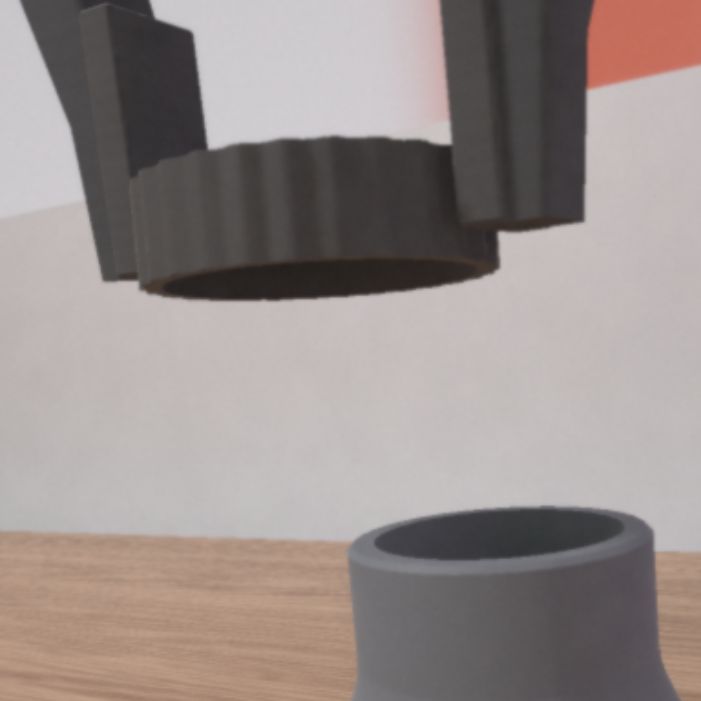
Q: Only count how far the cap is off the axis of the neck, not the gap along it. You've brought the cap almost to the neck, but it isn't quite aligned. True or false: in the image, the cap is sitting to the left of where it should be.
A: True
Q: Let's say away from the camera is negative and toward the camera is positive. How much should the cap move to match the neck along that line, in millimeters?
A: +2.8 mm
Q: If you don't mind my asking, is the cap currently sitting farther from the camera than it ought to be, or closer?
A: farther
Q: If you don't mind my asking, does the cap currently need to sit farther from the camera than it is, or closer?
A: closer
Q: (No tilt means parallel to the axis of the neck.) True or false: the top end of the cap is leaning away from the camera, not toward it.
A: True
